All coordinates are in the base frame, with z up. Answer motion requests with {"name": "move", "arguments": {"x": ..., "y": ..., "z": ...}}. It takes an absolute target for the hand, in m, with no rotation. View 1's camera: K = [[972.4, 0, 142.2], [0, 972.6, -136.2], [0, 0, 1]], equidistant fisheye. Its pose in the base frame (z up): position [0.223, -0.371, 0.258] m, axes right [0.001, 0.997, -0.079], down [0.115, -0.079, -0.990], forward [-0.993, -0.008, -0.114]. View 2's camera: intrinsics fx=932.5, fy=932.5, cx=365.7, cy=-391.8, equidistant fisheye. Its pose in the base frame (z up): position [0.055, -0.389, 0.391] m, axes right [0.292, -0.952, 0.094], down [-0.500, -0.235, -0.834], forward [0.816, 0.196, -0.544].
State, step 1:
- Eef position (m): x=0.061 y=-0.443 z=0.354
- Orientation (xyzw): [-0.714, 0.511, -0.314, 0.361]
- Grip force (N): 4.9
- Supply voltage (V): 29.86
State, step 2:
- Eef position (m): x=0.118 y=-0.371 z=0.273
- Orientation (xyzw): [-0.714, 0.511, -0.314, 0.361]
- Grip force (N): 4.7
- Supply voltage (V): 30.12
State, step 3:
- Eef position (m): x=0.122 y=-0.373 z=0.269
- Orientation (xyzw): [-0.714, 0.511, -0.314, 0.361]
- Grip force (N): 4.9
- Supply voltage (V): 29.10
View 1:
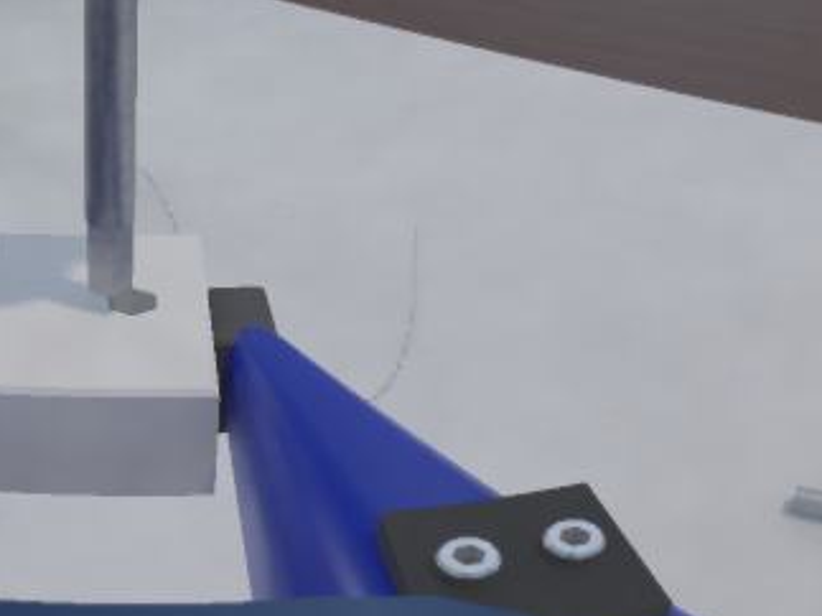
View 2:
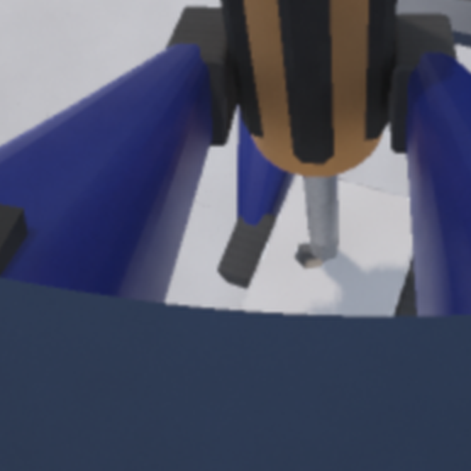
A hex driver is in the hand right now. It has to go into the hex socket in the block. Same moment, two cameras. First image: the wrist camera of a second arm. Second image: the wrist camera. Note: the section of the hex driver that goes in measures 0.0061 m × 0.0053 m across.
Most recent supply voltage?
29.10 V
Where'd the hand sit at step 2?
x=0.118 y=-0.371 z=0.273
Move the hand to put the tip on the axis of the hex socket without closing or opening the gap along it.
{"name": "move", "arguments": {"x": 0.121, "y": -0.370, "z": 0.269}}
